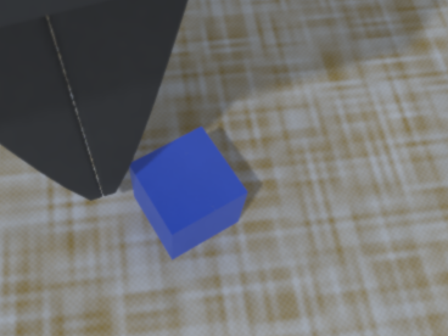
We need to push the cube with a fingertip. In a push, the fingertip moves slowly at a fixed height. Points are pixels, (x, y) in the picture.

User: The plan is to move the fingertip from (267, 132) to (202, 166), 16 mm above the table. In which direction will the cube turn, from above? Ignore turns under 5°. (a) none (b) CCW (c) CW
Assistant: b
